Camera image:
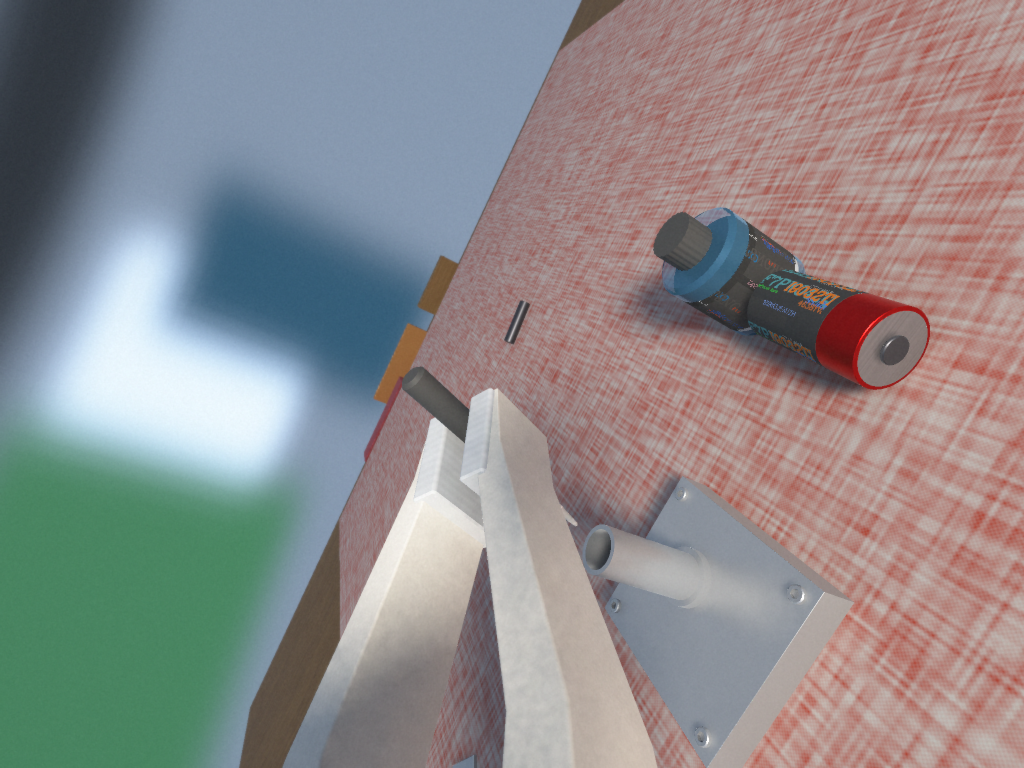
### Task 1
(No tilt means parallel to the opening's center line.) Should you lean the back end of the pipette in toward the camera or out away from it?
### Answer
away
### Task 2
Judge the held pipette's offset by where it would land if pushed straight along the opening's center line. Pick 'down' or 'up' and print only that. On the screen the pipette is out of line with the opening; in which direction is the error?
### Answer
up
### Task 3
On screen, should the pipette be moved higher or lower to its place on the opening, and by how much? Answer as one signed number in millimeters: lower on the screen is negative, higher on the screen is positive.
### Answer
-5.2 mm
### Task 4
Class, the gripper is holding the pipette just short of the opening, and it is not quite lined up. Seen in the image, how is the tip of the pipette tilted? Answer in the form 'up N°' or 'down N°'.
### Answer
down 16°
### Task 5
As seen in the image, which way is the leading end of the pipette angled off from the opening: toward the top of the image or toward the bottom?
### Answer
bottom
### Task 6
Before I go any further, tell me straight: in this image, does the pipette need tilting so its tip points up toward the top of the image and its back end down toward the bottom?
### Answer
Yes
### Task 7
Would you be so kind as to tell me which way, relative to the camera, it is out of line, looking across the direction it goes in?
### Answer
Toward the camera
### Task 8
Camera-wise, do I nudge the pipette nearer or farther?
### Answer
farther
